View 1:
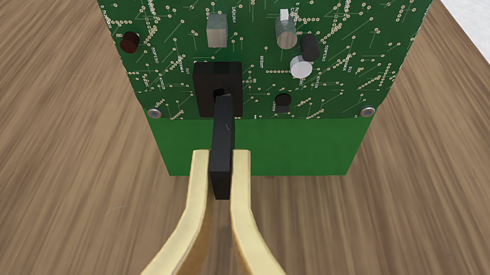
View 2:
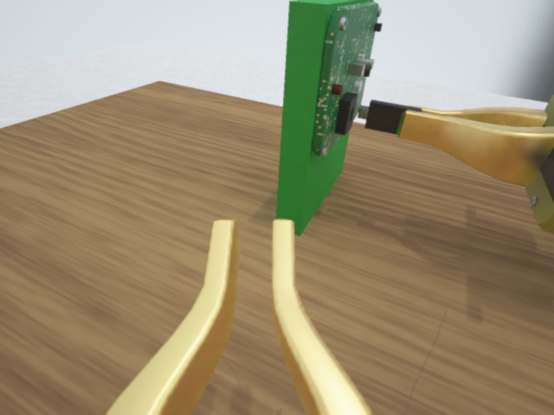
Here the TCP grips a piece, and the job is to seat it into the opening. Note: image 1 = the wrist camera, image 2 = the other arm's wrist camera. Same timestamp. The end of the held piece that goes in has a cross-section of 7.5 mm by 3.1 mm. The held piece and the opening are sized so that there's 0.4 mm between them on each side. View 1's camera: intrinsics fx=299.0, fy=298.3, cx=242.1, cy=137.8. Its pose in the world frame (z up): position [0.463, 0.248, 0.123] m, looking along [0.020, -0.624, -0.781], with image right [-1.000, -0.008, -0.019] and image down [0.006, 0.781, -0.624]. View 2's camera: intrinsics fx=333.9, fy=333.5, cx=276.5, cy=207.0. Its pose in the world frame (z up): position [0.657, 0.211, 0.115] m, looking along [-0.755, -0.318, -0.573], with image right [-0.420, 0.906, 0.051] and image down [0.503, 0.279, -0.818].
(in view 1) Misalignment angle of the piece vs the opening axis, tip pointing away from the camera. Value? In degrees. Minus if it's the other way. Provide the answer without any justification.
0
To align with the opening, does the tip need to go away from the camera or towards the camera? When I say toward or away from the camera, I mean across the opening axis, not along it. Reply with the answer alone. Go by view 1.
Away
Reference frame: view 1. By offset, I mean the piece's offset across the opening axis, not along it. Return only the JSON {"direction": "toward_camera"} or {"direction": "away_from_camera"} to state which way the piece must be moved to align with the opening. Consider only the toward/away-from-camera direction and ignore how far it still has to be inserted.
{"direction": "away_from_camera"}
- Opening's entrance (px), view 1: [219, 97]
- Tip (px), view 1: [226, 101]
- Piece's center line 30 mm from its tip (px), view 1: [222, 181]
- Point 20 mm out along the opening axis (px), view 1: [215, 144]
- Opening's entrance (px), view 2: [351, 114]
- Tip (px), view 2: [358, 112]
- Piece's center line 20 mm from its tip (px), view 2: [395, 119]
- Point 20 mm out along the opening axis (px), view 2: [387, 121]
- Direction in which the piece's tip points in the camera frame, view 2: [-0.91, -0.28, 0.32]
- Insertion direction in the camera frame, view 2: [-0.91, -0.28, 0.32]
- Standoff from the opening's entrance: 0.0033 m
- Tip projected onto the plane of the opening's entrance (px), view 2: [353, 111]
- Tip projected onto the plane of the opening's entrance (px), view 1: [227, 94]
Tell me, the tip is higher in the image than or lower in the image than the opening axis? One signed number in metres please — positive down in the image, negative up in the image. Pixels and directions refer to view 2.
-0.0020
